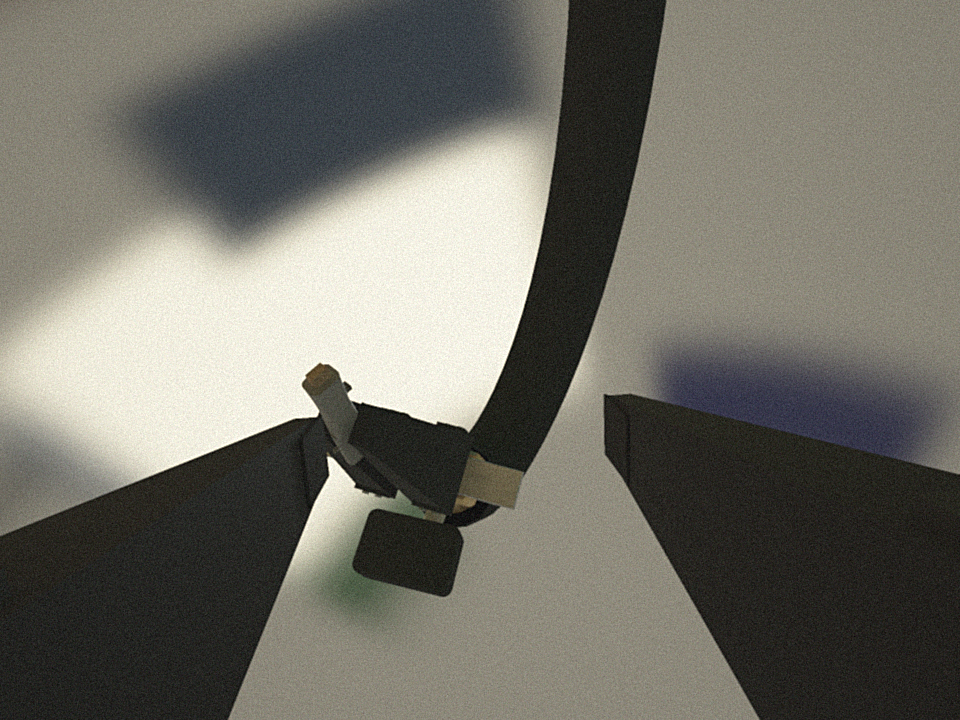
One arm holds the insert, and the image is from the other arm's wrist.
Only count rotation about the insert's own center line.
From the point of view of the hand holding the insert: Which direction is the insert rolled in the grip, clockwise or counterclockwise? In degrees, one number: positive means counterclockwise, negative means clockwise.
22
